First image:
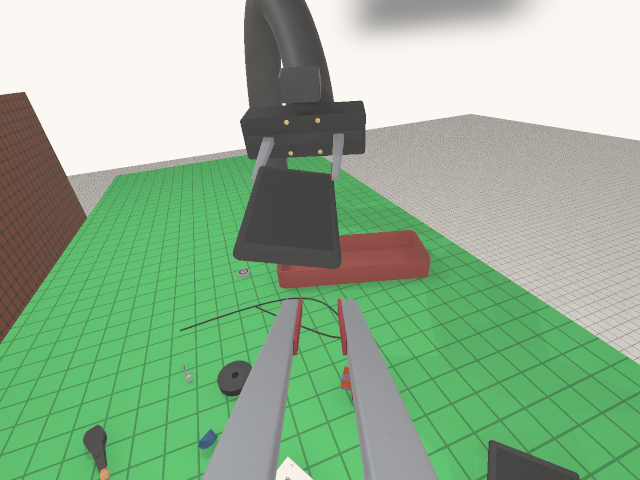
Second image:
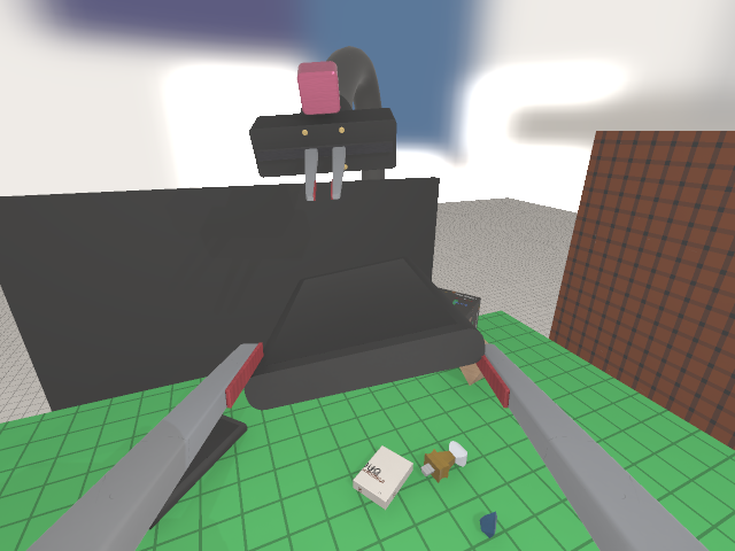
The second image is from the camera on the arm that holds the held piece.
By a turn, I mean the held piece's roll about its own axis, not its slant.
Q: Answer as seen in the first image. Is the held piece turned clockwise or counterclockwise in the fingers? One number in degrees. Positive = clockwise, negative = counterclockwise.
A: +12
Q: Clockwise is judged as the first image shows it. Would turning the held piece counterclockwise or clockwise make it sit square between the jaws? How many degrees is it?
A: Counterclockwise, 12°
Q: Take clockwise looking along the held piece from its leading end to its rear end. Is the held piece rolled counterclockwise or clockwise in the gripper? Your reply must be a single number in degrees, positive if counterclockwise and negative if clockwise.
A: -12
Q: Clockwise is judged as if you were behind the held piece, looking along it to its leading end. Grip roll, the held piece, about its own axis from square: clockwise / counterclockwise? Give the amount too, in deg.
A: Counterclockwise, 12°
